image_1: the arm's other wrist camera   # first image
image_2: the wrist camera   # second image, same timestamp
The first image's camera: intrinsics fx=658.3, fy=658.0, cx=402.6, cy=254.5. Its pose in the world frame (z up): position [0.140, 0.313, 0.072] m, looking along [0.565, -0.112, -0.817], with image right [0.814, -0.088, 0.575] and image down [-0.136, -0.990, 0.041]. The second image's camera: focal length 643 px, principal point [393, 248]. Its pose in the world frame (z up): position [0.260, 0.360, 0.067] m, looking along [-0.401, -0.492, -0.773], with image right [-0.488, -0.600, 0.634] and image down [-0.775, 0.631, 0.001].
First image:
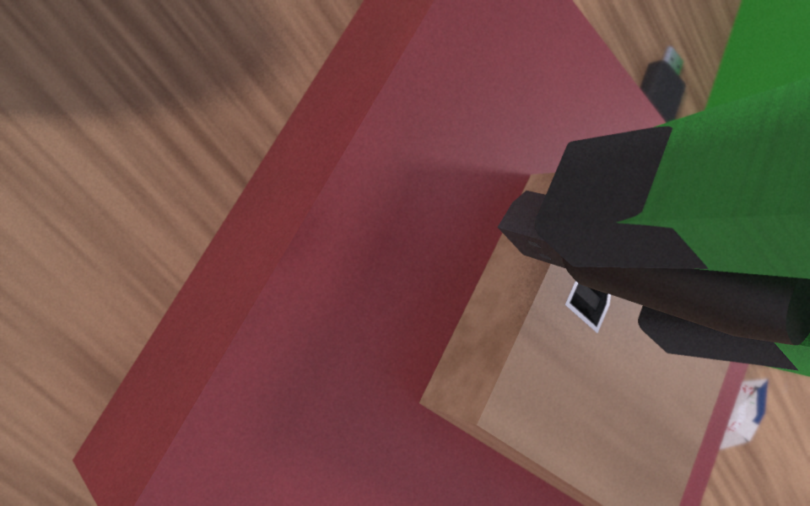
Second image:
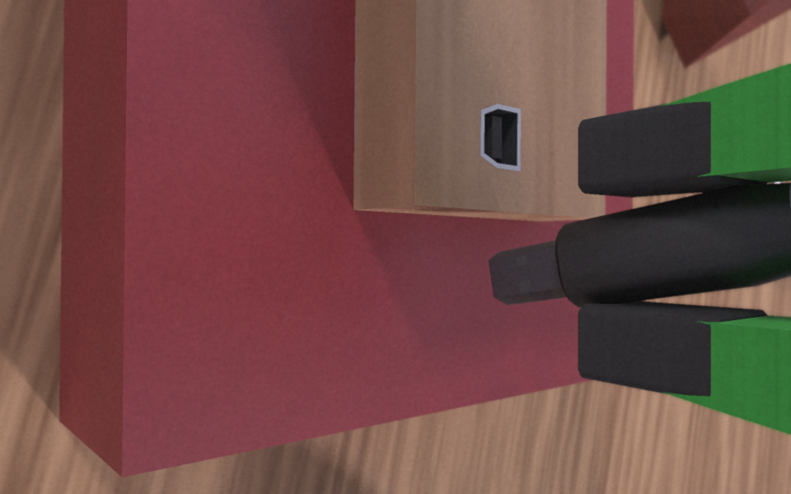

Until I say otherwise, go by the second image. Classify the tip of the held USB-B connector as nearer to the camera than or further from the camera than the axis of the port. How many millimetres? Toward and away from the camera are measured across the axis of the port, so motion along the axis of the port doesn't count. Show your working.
The second image: tip at [504, 278], port at [501, 136]
The first image: tip at [521, 220], port at [591, 295]
Let g be the gap along the axis, d the offset away from the second image's camera, and s the offset downward in the second image
s ≈ 21.4 mm
In the second image it looks -2.6 mm out along the axis: 0.76 g + 0.64 d - 0.09 s = -2.6
In the first image it looks -9.8 mm across the axis (down is positive): 0.94 d - 0.35 s = -9.8
Solving: g = 1.2 mm, d = -2.5 mm
Final answer: nearer, 2.5 mm
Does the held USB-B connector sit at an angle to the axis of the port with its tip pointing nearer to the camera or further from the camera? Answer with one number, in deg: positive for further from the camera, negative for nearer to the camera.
-8
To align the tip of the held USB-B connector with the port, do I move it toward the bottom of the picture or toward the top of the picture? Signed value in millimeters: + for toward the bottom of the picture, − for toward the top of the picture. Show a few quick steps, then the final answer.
Tip at [504, 278], port at [501, 136]
Gap along the axis ≈ 1.3 mm
Pushed straight in, it lands at [497, 278]
Its miss has a component of 140.9 px toward the bottom of the picture
Scale that way ≈ 6.57 px/mm
Offset = 140.9 / 6.57 = 21.4 mm
Final answer: -21.4
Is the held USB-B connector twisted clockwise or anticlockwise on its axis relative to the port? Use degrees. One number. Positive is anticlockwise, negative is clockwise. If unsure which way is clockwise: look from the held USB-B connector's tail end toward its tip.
1
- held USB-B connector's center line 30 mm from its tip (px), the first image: [721, 274]
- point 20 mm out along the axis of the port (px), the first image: [706, 308]
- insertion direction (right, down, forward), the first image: [-0.57, -0.04, 0.82]
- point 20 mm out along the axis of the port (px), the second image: [619, 115]
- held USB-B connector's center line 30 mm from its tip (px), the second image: [714, 241]
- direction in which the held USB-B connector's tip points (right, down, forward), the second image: [-0.72, 0.18, 0.67]
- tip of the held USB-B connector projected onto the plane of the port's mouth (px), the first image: [515, 220]
